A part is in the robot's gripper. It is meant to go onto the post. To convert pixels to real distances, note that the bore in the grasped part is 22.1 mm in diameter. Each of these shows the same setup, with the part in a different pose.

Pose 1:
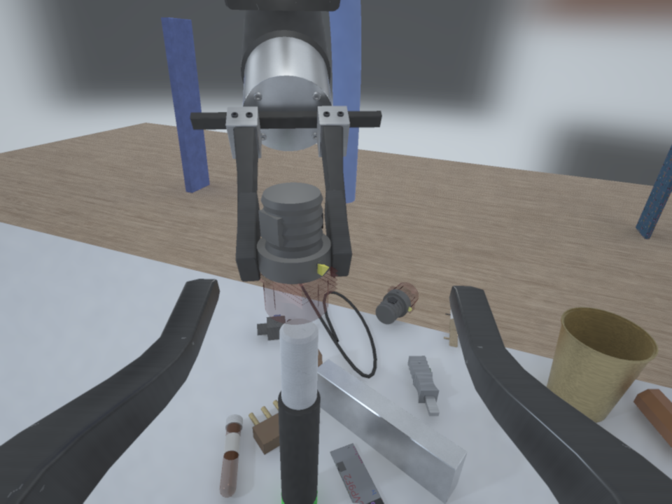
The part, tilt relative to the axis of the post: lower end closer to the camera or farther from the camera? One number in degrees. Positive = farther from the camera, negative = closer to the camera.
+1.7

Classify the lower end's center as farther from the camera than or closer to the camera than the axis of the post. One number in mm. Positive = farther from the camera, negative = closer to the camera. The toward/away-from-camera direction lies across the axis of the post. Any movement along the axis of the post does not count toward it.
-7.2
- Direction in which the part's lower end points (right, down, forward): [-0.01, 0.87, 0.50]

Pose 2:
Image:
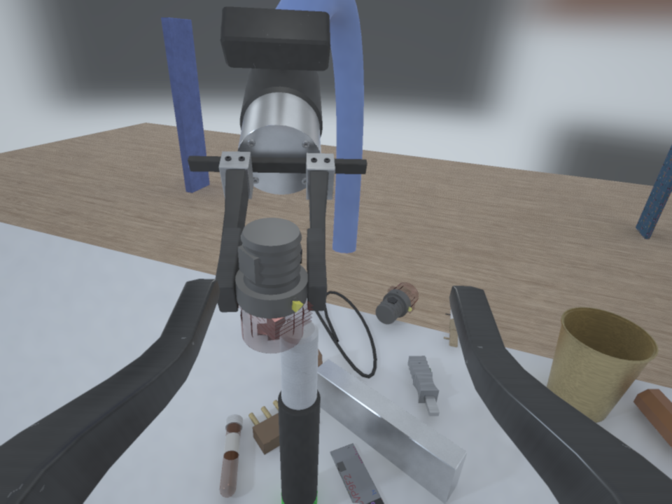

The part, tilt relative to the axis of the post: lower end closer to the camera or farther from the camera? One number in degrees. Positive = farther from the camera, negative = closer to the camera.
+4.9

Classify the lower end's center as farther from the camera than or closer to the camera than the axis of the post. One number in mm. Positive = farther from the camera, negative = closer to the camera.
-6.8
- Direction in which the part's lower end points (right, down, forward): [-0.07, 0.84, 0.54]

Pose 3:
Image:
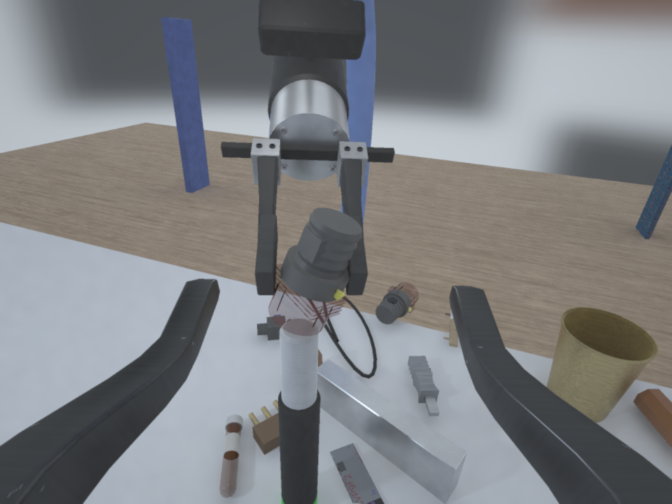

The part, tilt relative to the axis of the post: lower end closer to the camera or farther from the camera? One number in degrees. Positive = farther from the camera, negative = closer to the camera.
+1.9

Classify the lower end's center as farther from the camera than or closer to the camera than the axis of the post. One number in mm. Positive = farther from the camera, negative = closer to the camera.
+1.6
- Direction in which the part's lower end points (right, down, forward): [-0.37, 0.82, 0.44]

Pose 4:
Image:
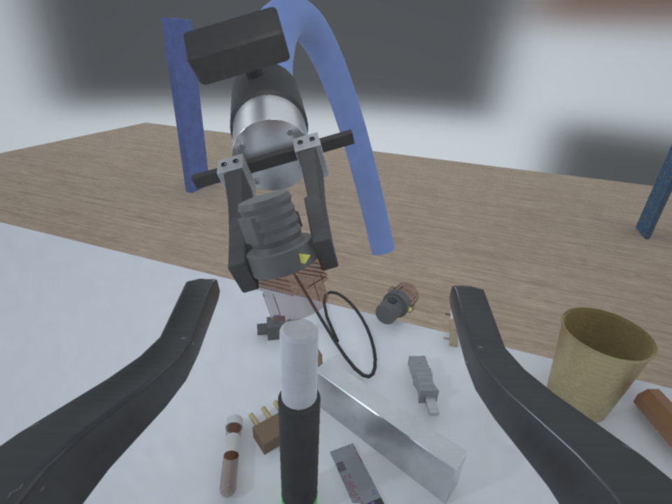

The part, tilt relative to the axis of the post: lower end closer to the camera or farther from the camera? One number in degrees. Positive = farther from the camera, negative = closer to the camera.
-11.4

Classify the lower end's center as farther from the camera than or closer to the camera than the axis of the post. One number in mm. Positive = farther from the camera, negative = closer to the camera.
-0.2
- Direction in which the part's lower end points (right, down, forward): [0.27, 0.92, 0.30]
